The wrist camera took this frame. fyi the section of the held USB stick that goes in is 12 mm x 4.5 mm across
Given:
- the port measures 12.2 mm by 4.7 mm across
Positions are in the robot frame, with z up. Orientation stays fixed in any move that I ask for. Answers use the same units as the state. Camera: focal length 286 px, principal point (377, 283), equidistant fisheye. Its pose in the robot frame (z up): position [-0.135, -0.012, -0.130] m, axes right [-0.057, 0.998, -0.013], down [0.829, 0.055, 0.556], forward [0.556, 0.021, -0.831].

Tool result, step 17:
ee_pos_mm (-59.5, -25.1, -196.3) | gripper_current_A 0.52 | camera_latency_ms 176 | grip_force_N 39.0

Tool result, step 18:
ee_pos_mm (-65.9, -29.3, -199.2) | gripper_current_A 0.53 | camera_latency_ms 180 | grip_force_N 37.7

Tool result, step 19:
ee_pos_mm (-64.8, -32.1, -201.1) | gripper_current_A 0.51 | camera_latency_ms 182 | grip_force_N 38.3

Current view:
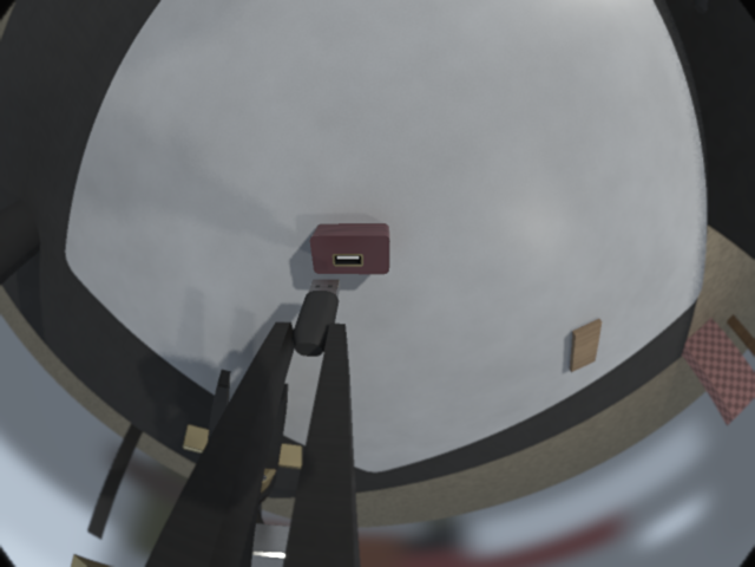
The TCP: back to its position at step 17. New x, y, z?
(-59.5, -25.1, -196.3)

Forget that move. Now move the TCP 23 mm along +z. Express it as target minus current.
(0.0, 0.0, 23.0)

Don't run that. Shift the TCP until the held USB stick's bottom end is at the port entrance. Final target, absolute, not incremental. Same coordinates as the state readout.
(-71.8, -23.6, -210.3)
